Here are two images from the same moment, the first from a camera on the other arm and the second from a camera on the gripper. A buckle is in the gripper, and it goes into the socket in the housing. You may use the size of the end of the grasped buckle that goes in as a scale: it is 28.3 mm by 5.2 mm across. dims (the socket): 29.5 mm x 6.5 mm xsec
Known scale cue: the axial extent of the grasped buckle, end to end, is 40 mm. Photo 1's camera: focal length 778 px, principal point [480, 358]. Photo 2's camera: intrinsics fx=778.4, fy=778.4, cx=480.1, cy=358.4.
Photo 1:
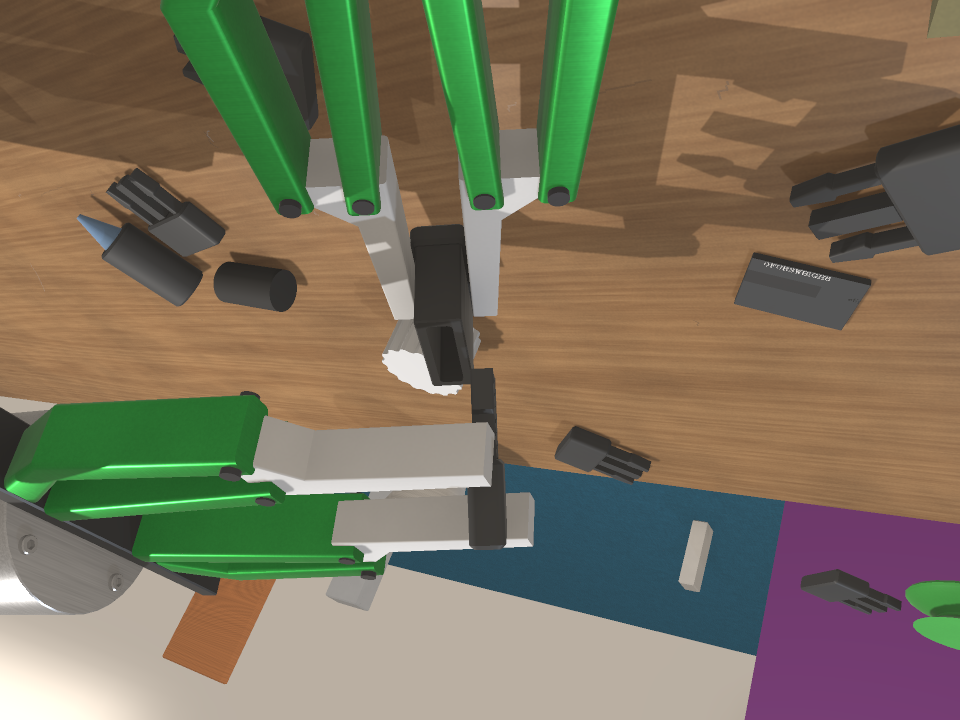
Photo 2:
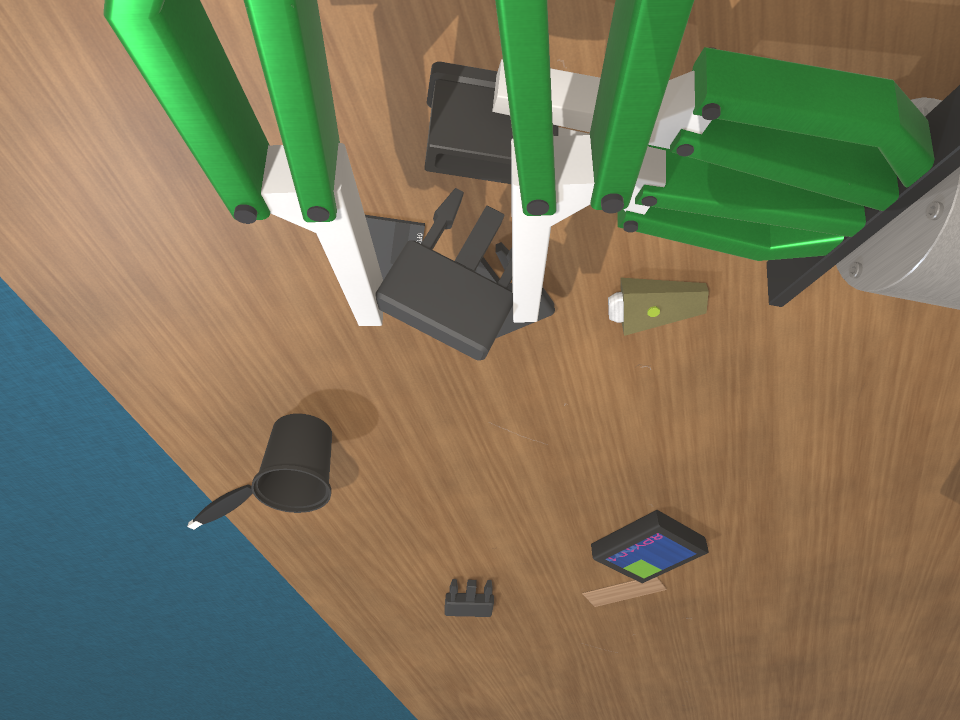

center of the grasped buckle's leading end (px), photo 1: [483, 373]
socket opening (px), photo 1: [445, 356]
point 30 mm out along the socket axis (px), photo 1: [445, 467]
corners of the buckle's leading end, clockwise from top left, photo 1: [470, 368], [492, 367], [495, 378], [475, 379]
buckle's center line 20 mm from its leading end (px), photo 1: [486, 455]
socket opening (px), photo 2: [489, 168]
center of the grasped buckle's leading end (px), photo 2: [494, 213]
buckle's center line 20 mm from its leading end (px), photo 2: [463, 268]
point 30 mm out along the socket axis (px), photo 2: [482, 266]
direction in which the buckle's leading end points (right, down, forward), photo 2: [0.42, -0.81, 0.42]
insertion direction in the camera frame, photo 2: [0.07, -0.92, 0.39]
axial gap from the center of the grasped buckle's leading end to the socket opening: 7.4 mm
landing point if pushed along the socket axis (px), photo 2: [496, 191]
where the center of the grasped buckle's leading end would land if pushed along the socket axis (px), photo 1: [482, 347]
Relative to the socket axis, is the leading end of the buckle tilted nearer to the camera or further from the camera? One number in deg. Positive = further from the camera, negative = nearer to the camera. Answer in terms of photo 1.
-21
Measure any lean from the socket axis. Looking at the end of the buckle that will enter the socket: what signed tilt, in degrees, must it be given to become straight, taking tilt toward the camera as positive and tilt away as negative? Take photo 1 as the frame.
-21°
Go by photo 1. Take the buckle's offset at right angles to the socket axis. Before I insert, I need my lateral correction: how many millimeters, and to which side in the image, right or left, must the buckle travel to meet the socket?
9.3 mm, left
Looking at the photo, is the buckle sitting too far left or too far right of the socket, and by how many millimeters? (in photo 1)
Too far right, 9.3 mm
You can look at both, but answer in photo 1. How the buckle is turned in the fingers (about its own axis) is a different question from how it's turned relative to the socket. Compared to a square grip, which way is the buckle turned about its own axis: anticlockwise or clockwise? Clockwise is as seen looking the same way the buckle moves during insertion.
clockwise
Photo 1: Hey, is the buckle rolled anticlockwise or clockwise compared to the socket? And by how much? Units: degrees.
2 degrees clockwise
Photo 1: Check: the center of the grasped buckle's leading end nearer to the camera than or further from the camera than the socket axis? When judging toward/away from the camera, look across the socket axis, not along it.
nearer
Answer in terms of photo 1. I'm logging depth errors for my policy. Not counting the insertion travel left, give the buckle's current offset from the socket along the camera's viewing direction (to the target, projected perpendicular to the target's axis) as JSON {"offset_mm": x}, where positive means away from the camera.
{"offset_mm": -4.4}
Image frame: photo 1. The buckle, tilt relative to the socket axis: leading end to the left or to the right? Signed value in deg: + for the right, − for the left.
-1
